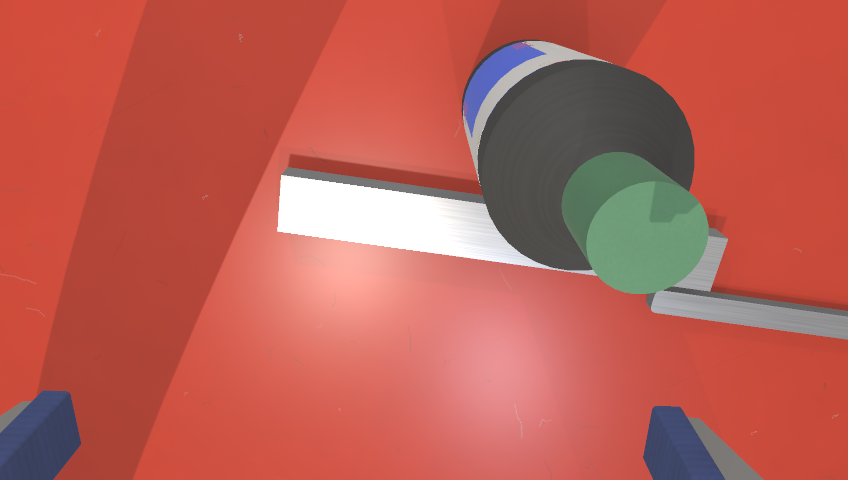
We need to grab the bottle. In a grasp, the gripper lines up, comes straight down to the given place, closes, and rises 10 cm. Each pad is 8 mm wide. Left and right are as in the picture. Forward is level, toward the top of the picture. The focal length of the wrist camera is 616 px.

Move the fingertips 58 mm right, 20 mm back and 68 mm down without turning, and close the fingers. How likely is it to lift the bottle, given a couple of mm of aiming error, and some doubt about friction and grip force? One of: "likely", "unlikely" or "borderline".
unlikely
